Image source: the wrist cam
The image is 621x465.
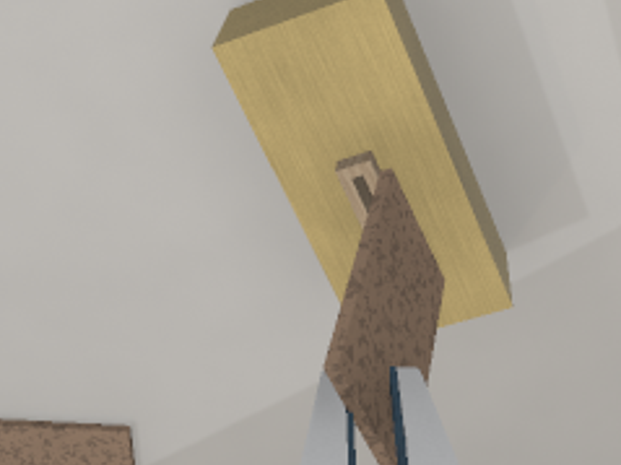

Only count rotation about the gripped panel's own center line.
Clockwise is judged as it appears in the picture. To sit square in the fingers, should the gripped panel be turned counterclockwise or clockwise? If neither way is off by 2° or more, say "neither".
Clockwise
